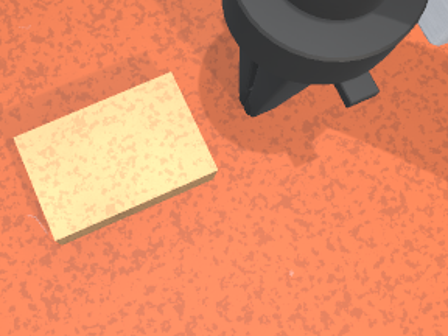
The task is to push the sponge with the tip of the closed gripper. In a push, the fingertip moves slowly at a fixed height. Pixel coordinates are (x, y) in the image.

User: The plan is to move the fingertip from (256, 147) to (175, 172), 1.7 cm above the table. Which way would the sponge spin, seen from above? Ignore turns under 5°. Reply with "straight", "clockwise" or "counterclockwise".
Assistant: clockwise
